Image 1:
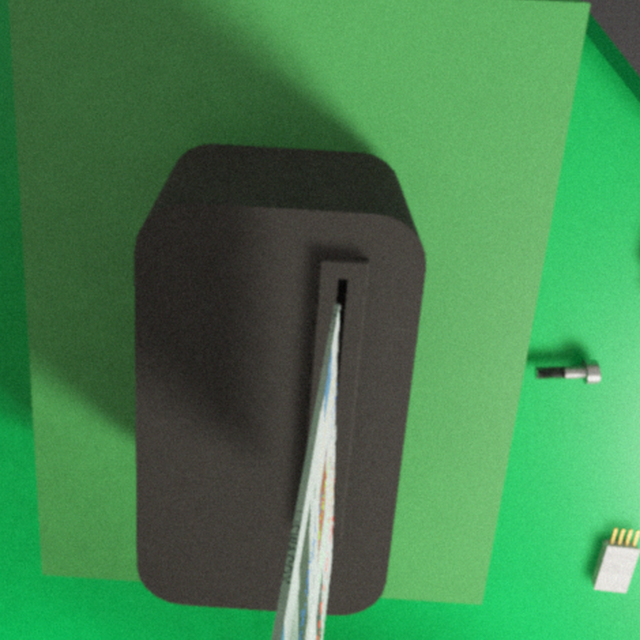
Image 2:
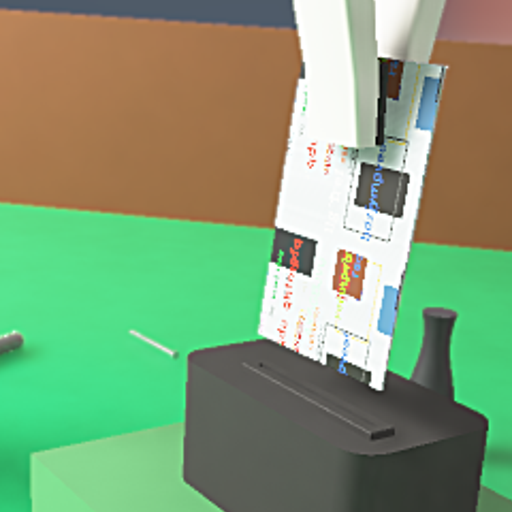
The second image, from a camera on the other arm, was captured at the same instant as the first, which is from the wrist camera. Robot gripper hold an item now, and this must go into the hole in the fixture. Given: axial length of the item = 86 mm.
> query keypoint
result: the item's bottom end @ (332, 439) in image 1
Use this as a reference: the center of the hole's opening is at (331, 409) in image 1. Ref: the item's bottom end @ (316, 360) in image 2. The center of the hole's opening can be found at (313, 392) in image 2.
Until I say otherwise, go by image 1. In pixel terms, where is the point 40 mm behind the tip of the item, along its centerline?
(309, 606)

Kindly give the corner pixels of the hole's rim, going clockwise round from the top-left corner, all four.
(337, 281), (348, 281), (326, 522), (317, 522)

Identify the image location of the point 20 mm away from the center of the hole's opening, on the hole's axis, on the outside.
(335, 473)

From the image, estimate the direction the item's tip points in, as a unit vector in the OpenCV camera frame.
[0.15, -0.34, 0.93]

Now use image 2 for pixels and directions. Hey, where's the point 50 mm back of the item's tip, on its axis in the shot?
(347, 189)

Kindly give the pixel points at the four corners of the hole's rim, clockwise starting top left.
(258, 365), (263, 364), (376, 424), (371, 425)

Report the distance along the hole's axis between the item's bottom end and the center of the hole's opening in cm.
1.01 cm

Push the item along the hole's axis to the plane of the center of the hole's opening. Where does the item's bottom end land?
(314, 392)

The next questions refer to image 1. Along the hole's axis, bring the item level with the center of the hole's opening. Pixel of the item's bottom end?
(331, 408)

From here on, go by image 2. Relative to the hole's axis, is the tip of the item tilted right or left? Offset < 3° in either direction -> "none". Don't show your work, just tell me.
Left

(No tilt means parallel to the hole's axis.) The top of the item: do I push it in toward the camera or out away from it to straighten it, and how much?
In toward the camera, 4 degrees

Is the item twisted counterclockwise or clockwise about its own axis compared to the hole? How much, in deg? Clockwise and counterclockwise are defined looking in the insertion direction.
Counterclockwise, 3°

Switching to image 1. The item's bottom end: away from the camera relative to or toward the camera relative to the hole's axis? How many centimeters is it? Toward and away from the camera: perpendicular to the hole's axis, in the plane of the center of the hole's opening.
Toward, 0.01 cm

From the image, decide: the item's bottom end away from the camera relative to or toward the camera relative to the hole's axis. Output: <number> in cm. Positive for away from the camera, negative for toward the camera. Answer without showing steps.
-0.01
